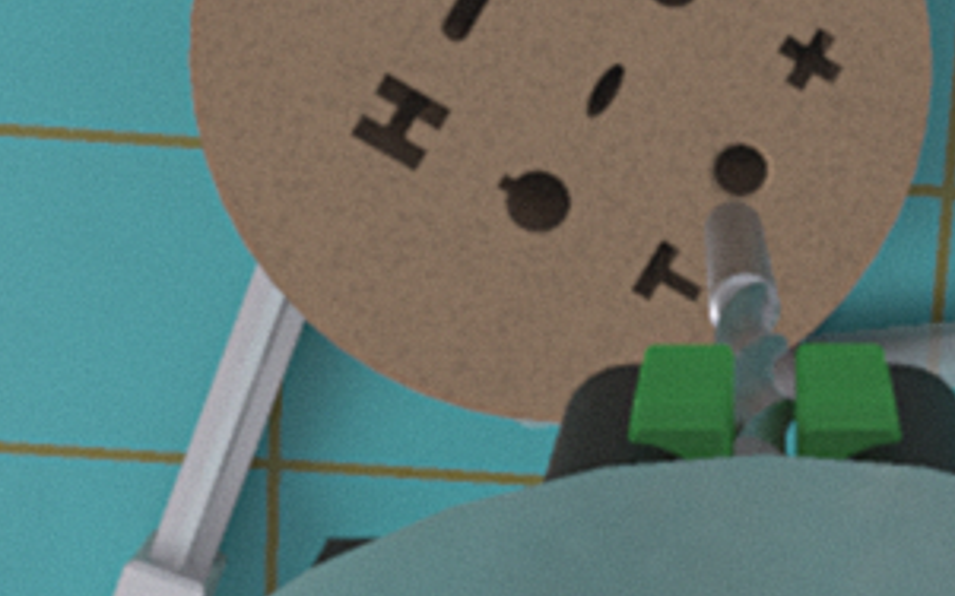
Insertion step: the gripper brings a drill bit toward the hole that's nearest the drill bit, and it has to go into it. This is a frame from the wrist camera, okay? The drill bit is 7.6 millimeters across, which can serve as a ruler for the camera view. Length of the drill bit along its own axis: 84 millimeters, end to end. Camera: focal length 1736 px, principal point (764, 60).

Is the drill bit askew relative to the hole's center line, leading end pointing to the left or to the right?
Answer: left
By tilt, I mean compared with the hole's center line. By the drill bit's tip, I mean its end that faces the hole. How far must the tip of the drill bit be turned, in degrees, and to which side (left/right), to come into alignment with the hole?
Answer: 2 degrees, right
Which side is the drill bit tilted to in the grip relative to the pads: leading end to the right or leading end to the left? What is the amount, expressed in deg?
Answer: left, 3°
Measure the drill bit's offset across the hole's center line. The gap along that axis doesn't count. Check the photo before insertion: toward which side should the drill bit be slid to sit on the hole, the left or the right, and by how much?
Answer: The right, 0.9 mm
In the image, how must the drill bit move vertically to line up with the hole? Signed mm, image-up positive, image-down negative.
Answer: +1.3 mm
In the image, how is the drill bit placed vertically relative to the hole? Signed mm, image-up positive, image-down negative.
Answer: -1.3 mm
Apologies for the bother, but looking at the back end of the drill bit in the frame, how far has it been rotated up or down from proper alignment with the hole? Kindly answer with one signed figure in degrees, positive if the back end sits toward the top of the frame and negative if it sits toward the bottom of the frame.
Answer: +2°
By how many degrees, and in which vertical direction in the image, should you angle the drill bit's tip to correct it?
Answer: 2° up
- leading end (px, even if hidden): (733, 228)
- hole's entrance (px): (740, 171)
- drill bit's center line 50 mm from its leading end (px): (750, 345)
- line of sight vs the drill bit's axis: 14°
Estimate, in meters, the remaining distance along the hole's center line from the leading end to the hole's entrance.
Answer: Can't tell exactly when looking along the axis: roughly 0.0160 to 0.0420 m. A side view would help.
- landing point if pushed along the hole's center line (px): (734, 180)
